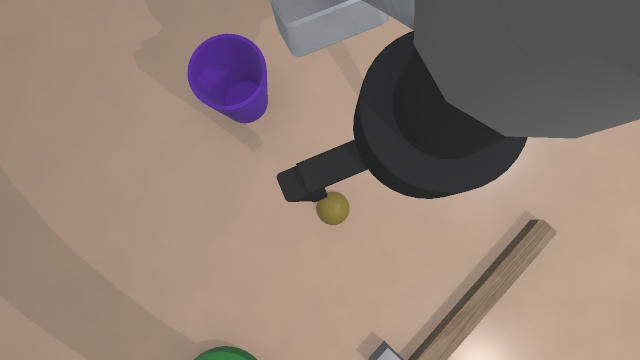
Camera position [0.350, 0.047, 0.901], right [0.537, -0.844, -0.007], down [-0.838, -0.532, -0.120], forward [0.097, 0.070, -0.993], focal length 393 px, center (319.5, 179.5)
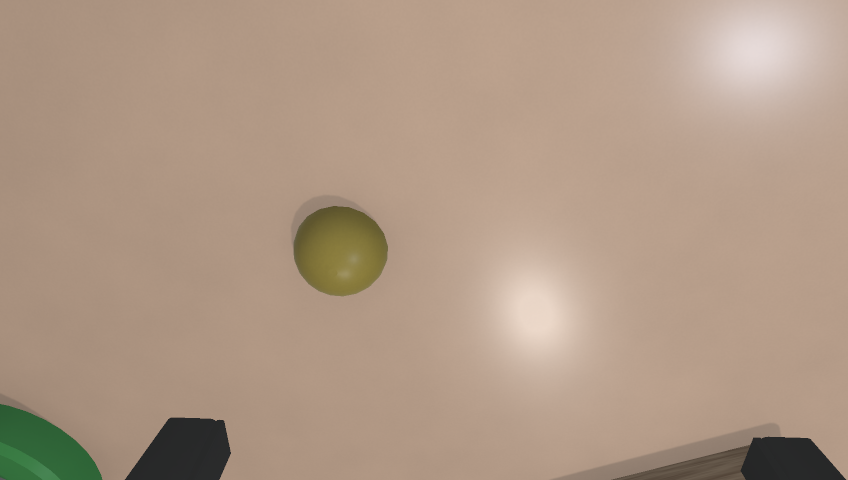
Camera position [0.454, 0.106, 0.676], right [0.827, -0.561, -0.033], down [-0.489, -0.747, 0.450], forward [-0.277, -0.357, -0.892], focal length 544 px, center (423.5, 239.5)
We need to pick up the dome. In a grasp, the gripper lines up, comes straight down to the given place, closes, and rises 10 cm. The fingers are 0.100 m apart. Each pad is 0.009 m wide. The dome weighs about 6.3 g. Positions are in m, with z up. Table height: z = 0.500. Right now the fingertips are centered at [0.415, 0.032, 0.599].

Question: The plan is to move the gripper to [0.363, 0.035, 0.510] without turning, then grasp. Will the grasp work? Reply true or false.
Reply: false
